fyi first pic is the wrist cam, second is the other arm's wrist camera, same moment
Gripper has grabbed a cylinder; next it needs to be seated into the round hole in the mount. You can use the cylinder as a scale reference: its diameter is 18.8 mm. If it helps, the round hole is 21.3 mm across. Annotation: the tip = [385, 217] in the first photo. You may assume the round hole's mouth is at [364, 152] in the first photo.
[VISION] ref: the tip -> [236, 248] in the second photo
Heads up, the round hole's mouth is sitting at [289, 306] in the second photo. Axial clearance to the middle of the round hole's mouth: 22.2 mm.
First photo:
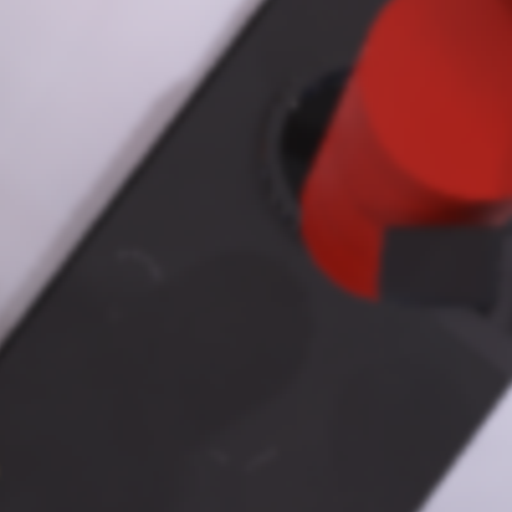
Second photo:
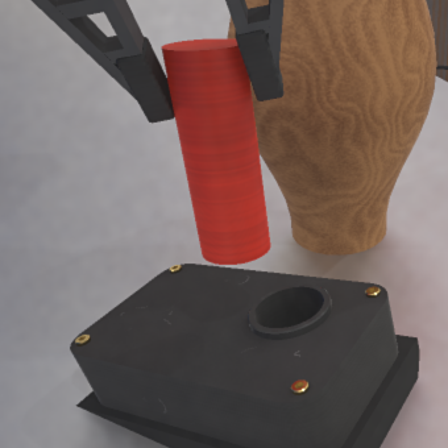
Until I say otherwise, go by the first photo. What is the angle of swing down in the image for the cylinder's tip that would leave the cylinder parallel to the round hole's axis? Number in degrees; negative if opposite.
-8
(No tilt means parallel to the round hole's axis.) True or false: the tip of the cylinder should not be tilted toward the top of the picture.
False
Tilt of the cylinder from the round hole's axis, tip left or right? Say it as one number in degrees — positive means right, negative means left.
-1
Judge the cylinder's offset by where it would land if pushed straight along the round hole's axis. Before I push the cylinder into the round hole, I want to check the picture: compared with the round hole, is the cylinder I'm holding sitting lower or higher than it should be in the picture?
lower
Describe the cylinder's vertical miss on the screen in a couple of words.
Too far down
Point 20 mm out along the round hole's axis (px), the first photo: [385, 135]
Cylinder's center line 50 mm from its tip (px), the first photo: [472, 93]
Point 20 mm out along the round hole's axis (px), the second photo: [271, 248]
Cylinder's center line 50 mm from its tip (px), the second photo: [205, 57]
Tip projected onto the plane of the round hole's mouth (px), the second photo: [258, 313]
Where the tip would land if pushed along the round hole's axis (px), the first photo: [361, 226]
